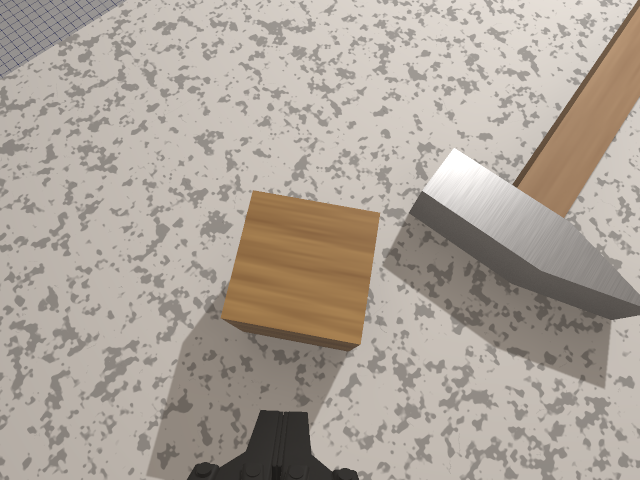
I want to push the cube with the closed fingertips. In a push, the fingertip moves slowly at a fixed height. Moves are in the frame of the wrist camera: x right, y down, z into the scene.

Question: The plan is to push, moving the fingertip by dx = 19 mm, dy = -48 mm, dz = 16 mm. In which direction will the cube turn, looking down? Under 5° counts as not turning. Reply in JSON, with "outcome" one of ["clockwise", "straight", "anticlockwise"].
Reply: {"outcome": "anticlockwise"}

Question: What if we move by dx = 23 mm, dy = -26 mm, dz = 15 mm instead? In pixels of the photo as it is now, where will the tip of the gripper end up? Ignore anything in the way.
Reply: (342, 351)
